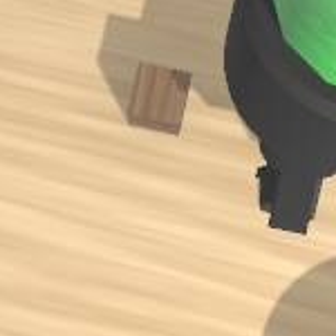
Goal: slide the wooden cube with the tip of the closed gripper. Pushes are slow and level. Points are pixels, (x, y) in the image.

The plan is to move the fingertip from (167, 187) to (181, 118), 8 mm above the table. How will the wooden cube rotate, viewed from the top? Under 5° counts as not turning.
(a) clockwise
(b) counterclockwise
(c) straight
b
